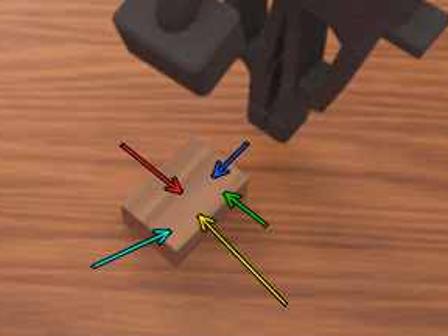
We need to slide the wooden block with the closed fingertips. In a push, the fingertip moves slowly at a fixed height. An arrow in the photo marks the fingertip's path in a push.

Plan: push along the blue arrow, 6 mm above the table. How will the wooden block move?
It slides along with almost no turn.
